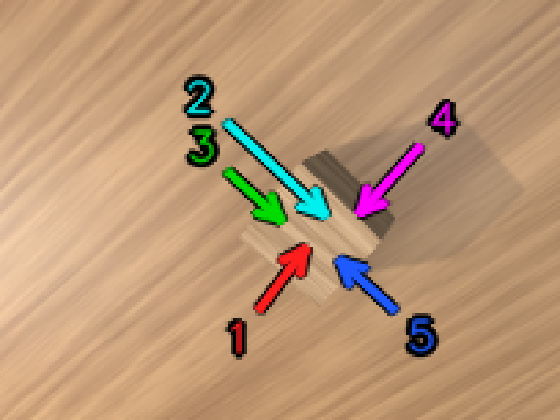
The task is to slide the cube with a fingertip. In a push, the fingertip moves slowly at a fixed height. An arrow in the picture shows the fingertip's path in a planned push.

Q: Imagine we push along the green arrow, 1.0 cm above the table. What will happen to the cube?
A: It slides, and turns counterclockwise by about 35° (seen from above).
